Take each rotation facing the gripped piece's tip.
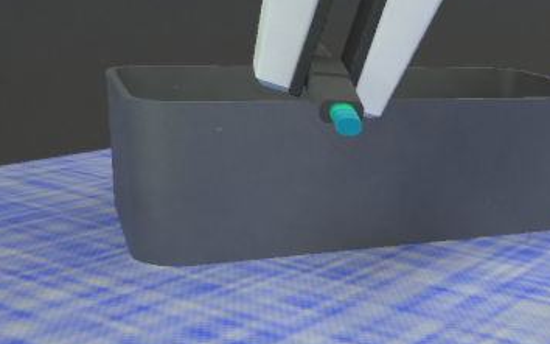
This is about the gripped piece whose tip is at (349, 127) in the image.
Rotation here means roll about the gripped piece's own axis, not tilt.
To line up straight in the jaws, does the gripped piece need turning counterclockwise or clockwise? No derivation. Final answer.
Clockwise
